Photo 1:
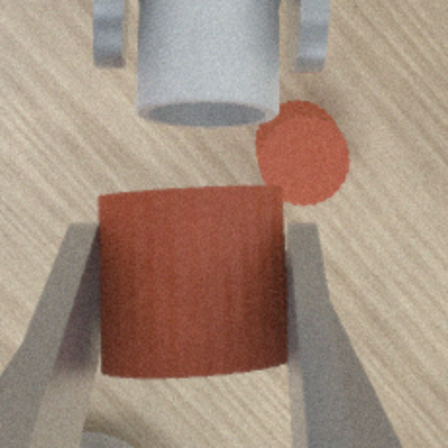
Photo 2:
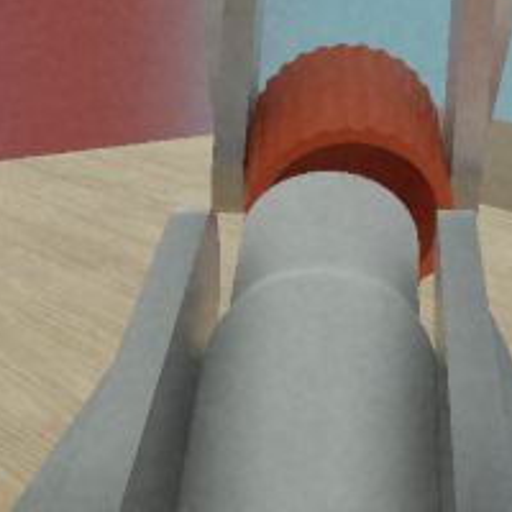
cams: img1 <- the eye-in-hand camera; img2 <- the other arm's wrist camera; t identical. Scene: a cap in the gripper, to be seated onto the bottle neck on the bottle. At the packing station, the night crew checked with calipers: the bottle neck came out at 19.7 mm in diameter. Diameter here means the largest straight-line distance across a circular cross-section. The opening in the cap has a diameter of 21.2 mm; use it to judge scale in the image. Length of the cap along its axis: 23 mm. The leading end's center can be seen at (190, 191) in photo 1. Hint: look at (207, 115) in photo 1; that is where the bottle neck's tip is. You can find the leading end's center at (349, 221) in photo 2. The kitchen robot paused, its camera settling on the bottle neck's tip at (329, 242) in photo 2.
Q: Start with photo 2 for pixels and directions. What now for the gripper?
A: Tilt the cap's tail end 3.3 degrees to the right and 5.6 degrees nearer to the camera, pivoting on its leading end. Move the cap 2.2 mm to the left and 4.5 mm nearer to the camera. Then push it straight on.
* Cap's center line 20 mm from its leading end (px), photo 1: (196, 344)
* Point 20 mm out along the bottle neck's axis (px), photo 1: (204, 266)
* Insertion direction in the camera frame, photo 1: [0.00, -0.95, 0.32]
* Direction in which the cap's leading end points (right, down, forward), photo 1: [-0.06, -0.97, 0.23]
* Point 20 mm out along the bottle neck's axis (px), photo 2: (337, 138)
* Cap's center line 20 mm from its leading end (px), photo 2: (345, 138)
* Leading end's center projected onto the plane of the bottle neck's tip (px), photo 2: (347, 275)
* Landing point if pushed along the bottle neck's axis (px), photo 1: (192, 121)

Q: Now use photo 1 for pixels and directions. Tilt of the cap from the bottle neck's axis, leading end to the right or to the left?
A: Left

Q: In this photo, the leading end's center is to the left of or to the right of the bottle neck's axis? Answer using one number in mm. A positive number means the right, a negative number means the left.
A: -2.0

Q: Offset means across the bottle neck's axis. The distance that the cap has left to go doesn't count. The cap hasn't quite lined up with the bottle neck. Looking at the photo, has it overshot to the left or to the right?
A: It has overshot to the left.
